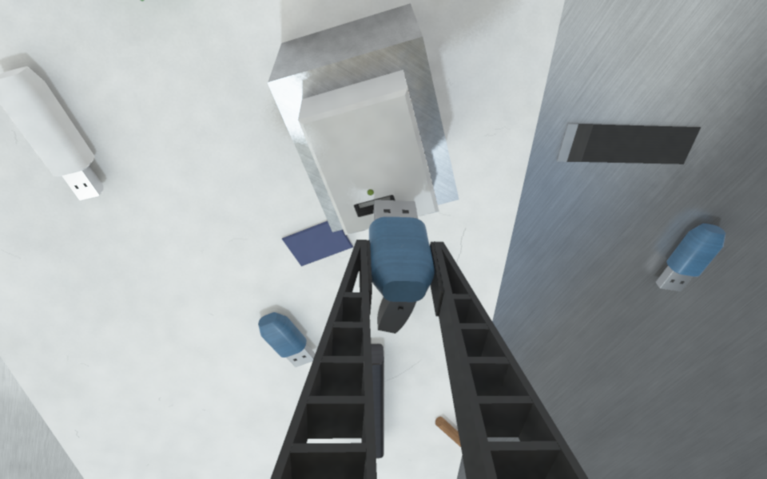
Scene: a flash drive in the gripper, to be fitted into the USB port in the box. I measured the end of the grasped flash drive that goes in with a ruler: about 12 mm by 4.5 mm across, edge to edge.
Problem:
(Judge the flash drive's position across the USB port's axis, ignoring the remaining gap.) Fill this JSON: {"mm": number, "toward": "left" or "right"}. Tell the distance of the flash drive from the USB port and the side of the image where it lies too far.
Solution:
{"mm": 6, "toward": "right"}
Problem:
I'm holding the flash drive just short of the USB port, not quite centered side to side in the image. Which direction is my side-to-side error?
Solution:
Rightward.
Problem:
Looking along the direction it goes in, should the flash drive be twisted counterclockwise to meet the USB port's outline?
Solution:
Yes.
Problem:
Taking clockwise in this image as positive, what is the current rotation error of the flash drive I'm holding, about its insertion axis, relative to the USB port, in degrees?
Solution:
+20°
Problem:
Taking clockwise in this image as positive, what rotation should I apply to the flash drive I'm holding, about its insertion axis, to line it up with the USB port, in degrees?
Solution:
-20°
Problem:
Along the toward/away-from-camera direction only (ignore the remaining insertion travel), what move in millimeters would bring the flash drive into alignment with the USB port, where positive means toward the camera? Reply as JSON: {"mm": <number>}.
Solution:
{"mm": -1}
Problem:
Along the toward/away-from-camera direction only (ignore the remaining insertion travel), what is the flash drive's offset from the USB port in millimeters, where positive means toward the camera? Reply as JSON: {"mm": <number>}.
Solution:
{"mm": 1}
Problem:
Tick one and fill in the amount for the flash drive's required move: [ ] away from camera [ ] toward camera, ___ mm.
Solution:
Away from camera, 1 mm
